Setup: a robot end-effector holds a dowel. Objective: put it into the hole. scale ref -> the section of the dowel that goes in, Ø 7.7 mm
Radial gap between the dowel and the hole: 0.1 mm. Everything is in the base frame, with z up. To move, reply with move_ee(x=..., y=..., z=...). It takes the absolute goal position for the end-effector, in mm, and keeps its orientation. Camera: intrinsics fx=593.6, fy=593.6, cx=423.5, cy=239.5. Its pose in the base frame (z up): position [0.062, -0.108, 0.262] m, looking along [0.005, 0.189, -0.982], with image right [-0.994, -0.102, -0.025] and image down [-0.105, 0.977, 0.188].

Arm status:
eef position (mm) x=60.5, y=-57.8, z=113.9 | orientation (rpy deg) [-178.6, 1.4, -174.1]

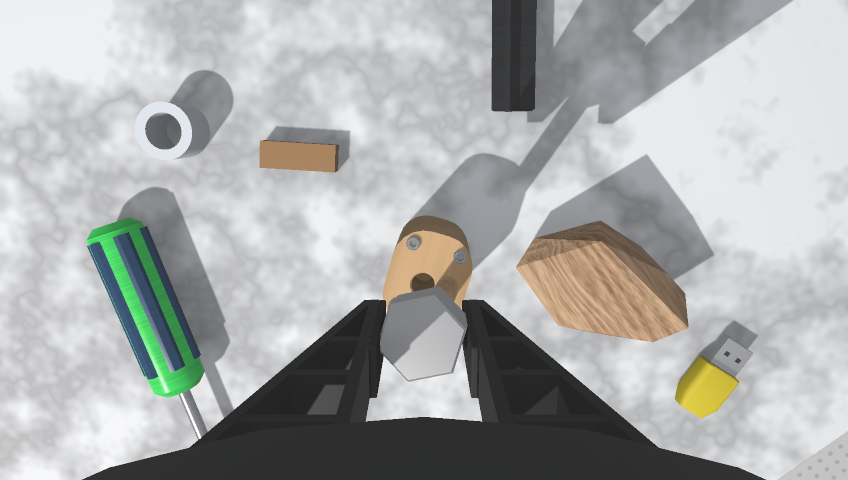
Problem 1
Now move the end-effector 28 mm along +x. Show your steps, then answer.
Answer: Now at x=60.5, y=-57.8, z=113.9
Move by x=28.0, y=0.0, z=0.0
x: 60.5 + 28.0 = 88.5
y: -57.8 + 0.0 = -57.8
z: 113.9 + 0.0 = 113.9
Final answer: move_ee(x=88.5, y=-57.8, z=113.9)
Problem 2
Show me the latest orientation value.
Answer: [-178.6, 1.4, -174.1]
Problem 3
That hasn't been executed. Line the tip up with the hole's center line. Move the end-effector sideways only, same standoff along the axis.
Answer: move_ee(x=68.8, y=-57.7, z=113.9)
